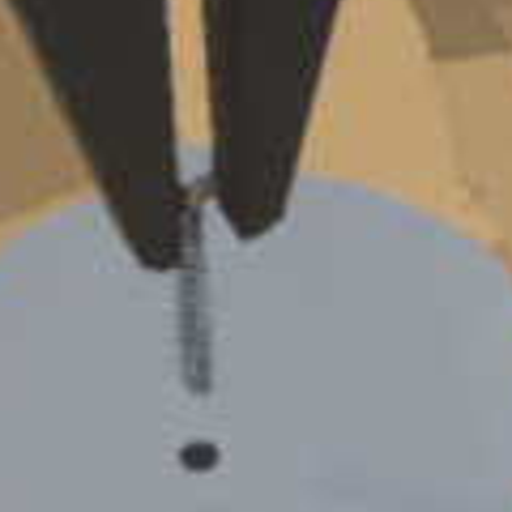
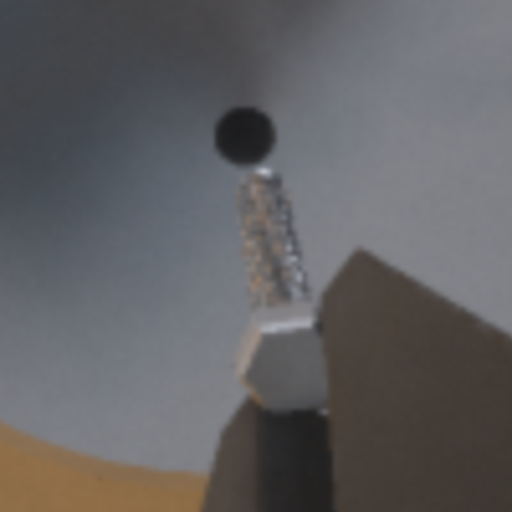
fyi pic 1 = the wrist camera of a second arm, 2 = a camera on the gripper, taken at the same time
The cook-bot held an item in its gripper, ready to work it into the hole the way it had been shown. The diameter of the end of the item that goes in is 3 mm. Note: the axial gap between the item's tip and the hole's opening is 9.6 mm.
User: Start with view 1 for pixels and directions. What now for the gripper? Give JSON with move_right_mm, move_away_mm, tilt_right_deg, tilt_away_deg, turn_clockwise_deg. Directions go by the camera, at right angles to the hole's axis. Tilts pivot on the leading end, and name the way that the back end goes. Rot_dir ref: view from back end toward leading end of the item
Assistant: {"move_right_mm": -0.3, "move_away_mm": 0.7, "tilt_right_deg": -1, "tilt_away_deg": 2, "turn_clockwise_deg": 0}
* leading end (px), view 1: (197, 384)
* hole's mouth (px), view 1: (199, 456)
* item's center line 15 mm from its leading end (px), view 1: (189, 256)
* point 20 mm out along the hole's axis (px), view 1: (186, 288)
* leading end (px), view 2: (261, 195)
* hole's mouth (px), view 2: (245, 136)
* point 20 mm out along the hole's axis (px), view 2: (256, 250)
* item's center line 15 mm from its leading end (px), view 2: (279, 294)
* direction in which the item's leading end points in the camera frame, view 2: [-0.03, -0.28, 0.96]
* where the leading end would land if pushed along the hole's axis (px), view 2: (256, 143)
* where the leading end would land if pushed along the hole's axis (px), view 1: (203, 462)
